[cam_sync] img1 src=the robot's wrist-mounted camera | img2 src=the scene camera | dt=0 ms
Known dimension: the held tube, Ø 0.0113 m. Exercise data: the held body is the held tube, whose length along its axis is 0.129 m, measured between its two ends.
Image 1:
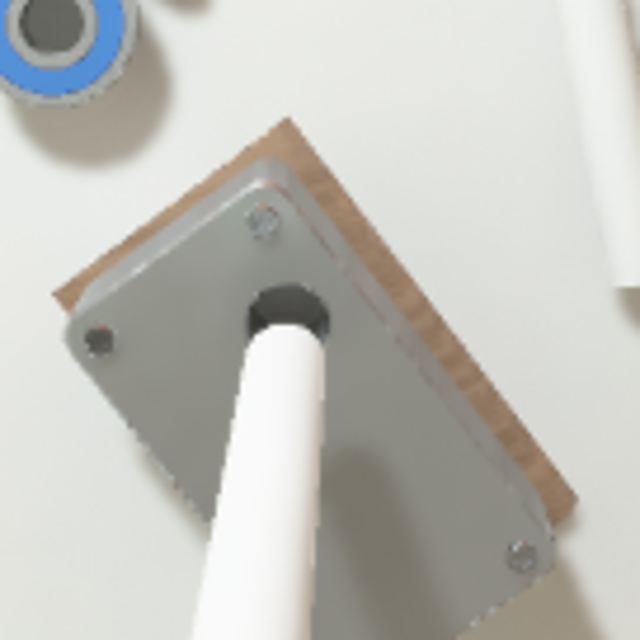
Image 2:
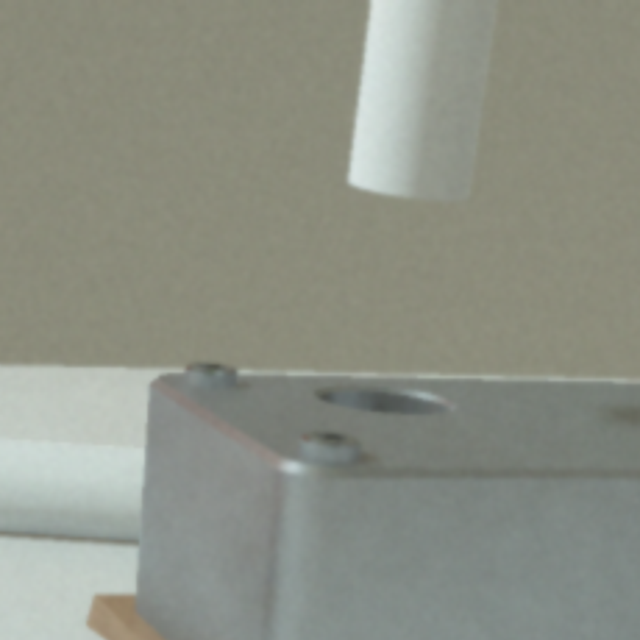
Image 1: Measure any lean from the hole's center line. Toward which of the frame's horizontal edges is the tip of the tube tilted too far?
Toward the top edge
